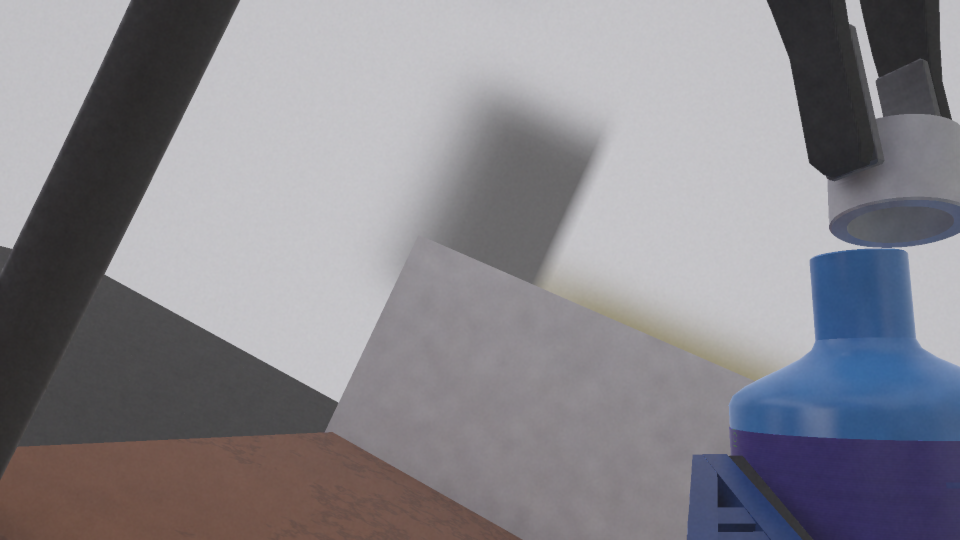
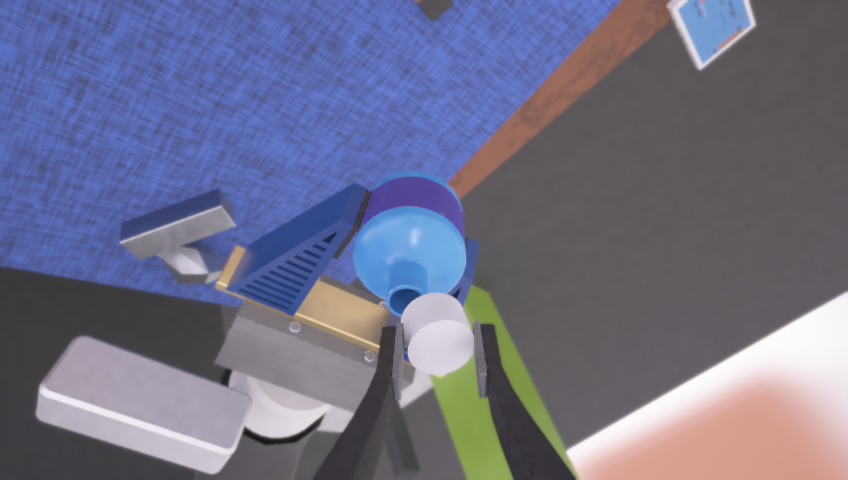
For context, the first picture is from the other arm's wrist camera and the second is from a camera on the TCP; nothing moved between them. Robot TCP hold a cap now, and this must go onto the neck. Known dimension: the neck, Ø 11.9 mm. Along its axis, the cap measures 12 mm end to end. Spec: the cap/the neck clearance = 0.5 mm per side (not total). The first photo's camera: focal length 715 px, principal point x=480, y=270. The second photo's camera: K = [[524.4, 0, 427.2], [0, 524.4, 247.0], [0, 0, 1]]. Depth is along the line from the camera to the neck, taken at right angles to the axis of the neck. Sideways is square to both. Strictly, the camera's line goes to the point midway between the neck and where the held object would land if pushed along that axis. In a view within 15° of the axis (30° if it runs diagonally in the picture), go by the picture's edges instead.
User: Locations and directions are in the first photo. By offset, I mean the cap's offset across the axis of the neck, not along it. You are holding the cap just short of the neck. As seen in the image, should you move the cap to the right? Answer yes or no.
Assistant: No
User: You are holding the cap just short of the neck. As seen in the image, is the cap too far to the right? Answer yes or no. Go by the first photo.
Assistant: Yes
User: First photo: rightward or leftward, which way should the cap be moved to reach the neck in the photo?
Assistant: leftward
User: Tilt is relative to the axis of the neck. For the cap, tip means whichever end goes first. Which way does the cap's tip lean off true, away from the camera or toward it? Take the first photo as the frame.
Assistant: Toward
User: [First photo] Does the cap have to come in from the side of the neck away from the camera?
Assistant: Yes
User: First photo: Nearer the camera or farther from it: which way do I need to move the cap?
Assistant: Nearer the camera.
